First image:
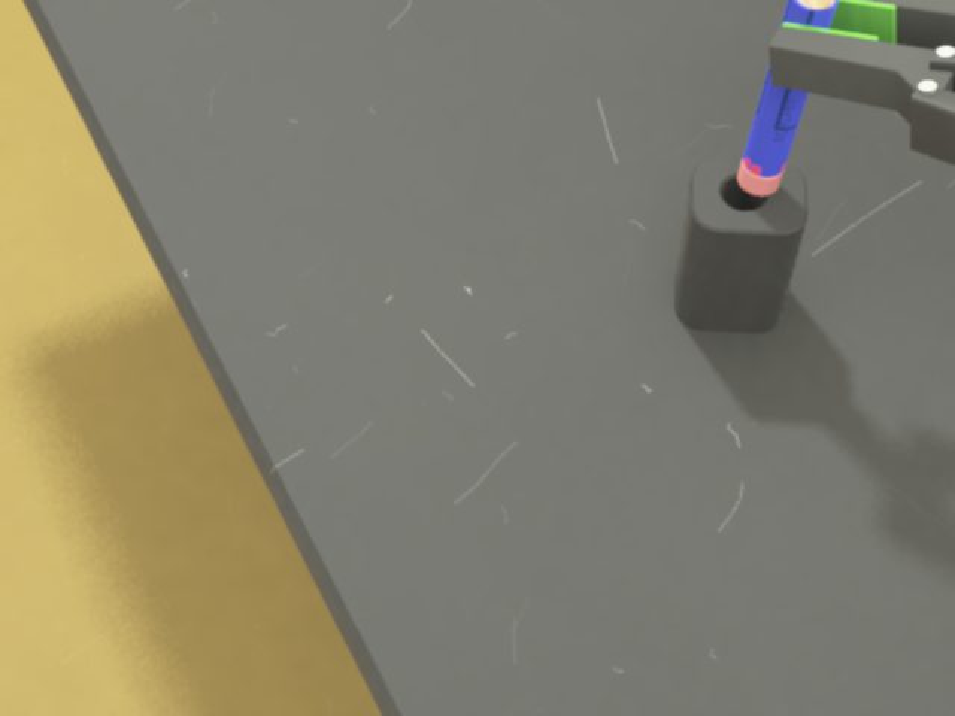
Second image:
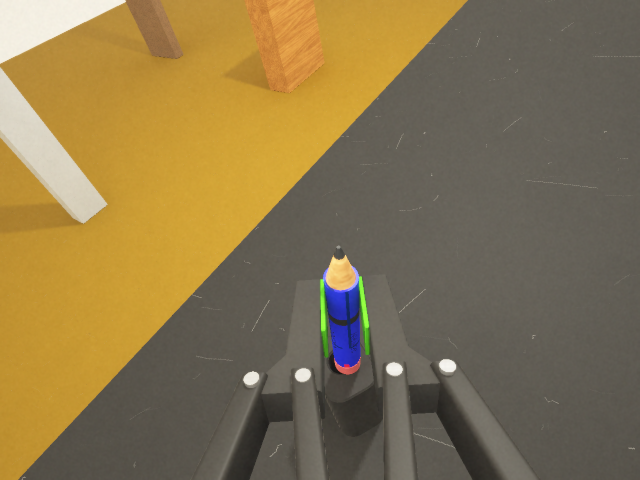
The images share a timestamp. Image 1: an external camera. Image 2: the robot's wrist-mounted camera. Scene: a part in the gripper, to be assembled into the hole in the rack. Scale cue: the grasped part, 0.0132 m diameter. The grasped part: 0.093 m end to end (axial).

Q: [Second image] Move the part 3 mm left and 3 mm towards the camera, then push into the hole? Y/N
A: No. That move goes the wrong way. Tilt the part's top 5° left and 3° away from the camera, pivoting on its lower end. Shift the part 3 mm left and 3 mm away from the camera. Then guide it straight in.

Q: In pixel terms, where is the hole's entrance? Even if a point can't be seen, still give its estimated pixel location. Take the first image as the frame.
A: (743, 192)

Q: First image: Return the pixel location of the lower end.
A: (757, 182)

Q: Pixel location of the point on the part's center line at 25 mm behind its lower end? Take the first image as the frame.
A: (774, 125)

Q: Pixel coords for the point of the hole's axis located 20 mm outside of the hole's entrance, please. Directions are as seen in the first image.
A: (752, 150)

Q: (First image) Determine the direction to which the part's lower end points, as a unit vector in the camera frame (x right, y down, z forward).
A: [-0.07, 0.60, 0.80]

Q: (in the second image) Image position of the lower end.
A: (347, 362)

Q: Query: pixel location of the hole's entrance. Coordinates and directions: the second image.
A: (341, 360)

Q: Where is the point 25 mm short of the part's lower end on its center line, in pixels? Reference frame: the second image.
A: (345, 340)

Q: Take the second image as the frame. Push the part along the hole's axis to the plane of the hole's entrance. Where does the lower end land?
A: (348, 364)

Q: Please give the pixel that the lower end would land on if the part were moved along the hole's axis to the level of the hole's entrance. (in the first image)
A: (756, 187)

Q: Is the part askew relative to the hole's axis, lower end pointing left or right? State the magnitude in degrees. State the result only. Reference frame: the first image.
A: 3° left

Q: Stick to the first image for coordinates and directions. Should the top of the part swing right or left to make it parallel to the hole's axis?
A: left
